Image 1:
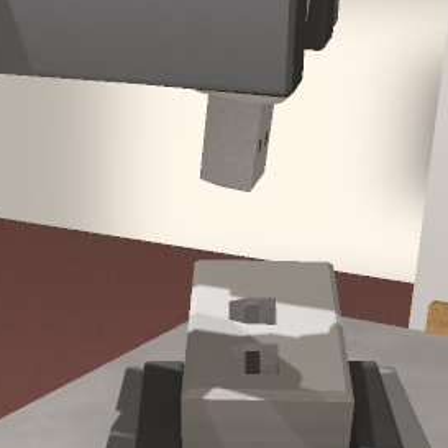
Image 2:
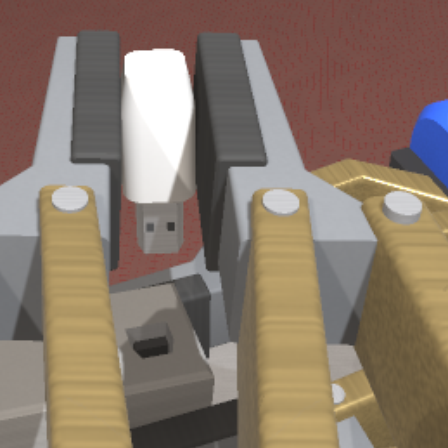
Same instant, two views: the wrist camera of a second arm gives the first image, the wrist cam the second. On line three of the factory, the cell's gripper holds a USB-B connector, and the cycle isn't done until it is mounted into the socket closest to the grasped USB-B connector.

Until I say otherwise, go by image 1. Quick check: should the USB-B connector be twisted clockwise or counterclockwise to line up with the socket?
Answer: counterclockwise
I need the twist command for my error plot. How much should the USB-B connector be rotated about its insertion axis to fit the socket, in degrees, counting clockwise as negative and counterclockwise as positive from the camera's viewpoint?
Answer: 14°
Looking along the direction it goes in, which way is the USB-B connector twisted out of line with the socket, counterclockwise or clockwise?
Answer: It's twisted 14° clockwise out of line.
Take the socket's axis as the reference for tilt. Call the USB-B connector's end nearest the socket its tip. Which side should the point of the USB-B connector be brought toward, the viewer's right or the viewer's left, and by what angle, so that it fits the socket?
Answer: The viewer's right, 6°
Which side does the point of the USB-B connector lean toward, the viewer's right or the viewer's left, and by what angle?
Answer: The viewer's left, 6°
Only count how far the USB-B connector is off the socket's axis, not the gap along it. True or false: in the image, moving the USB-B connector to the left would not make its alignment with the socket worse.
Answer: False
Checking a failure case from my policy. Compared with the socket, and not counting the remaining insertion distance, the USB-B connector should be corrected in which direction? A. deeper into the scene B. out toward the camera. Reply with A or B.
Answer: B
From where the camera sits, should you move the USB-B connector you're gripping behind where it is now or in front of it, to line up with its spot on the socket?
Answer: In front
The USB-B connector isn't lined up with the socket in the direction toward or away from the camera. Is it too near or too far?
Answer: Too far
